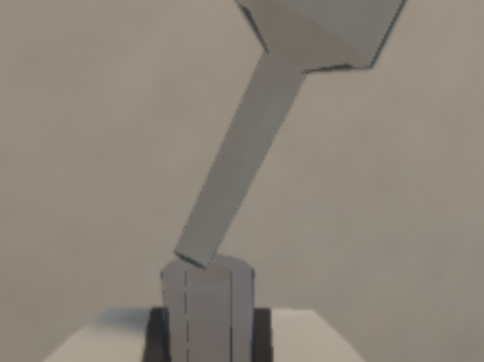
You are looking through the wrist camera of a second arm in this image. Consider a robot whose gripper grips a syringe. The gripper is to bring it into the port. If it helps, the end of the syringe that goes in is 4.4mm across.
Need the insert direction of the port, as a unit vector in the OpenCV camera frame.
[-0.03, 0.83, 0.56]
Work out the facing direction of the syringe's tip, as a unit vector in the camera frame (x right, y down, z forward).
[-0.45, 0.87, 0.21]
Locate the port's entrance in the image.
(208, 273)
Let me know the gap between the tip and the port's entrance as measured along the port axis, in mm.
4 mm
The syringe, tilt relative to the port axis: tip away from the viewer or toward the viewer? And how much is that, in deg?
toward, 18°
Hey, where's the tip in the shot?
(190, 260)
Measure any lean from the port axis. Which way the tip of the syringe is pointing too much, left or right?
It points too much to the left.
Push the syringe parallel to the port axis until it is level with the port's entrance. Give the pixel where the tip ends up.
(191, 295)
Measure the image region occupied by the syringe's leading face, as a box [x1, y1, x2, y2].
[173, 252, 207, 269]
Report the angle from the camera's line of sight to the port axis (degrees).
64°
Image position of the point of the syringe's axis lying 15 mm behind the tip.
(261, 112)
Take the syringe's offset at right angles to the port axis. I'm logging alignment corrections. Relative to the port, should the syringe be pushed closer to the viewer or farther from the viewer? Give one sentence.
It should be pushed farther from the viewer.
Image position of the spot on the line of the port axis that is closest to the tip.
(207, 239)
